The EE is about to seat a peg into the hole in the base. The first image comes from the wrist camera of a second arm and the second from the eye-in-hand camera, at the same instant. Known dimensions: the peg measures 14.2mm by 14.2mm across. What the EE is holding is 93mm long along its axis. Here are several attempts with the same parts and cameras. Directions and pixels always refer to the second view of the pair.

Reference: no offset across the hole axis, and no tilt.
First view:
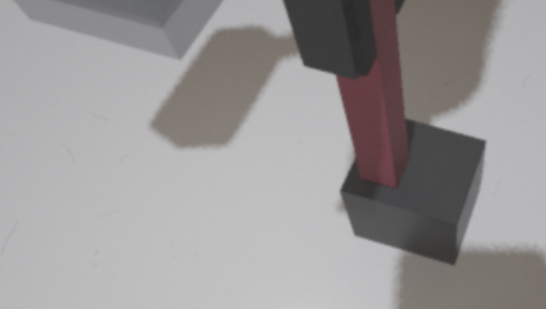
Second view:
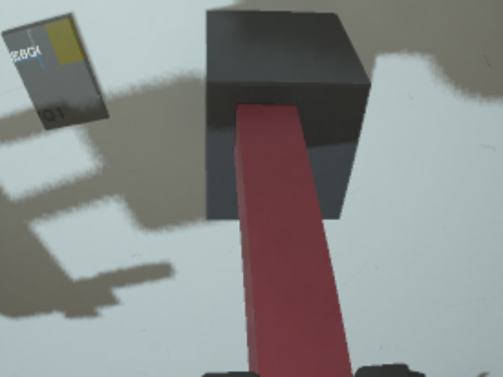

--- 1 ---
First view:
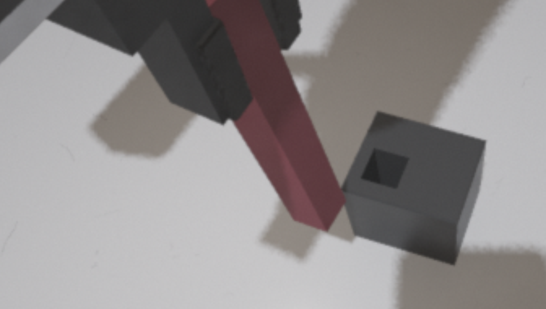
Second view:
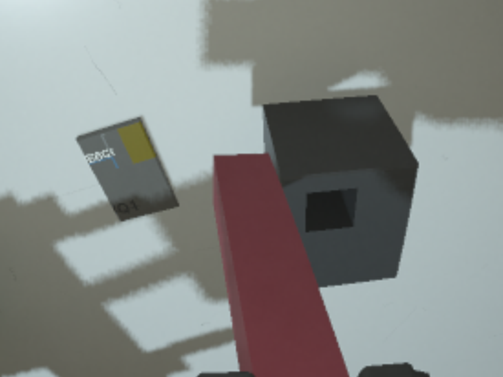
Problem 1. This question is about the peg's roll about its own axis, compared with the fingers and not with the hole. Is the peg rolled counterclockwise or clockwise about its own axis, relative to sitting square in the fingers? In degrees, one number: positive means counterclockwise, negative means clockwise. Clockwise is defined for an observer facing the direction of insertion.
0
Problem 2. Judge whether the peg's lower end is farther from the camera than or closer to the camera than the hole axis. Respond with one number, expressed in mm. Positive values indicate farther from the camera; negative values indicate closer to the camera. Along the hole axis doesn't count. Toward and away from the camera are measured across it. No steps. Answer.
-20.2
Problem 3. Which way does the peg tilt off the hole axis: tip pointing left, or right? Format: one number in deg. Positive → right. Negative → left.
-4
